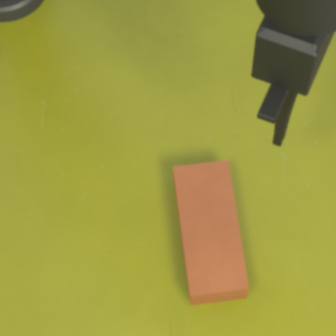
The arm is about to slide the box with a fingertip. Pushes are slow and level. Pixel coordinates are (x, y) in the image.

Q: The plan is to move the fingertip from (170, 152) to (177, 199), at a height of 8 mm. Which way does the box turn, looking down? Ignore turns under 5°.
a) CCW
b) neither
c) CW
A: a

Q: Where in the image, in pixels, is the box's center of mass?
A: (209, 231)

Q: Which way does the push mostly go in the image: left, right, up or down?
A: down
